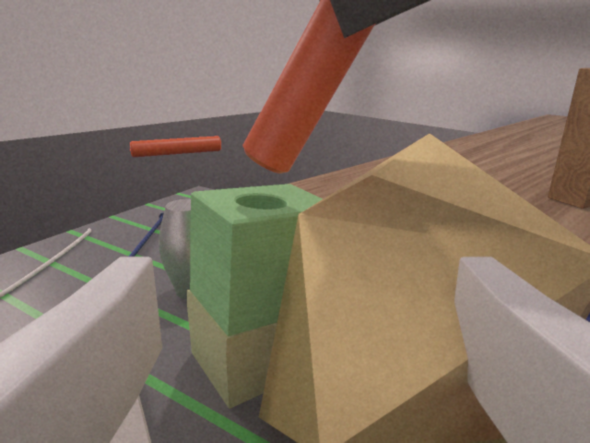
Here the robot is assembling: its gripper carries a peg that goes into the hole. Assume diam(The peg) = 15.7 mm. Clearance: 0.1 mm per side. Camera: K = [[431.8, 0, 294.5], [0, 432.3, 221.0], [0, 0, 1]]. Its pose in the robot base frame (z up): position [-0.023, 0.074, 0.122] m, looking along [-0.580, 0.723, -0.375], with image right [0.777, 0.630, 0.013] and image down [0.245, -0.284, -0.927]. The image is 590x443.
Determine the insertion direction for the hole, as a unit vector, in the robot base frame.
[-0.03, -0.08, -1.00]

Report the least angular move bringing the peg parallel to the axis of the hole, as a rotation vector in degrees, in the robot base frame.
[14, -21, 1]

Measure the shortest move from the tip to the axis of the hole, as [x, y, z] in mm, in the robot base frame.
[0.1, -0.1, 0.0]

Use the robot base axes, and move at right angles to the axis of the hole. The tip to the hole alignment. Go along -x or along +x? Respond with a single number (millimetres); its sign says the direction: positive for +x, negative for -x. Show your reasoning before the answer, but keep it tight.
Move right ≈ 0.0 mm, along [0.74, 0.67, -0.08]
Move farther from the camera ≈ -0.1 mm, along [-0.67, 0.74, -0.04]
x: 0.0 × 0.74 + -0.1 × -0.67 = 0.1 mm
Answer: 0.1

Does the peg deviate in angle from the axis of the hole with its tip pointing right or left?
Left

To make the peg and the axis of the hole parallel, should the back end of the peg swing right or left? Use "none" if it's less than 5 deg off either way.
Left
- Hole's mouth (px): (261, 200)
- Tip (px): (264, 161)
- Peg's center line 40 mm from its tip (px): (334, 35)
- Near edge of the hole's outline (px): (261, 208)
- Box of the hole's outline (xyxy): [235, 193, 287, 208]

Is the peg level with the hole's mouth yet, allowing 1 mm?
No
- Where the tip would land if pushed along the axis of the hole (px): (261, 200)
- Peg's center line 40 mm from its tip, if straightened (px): (273, 14)
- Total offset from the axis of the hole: 0.1 mm
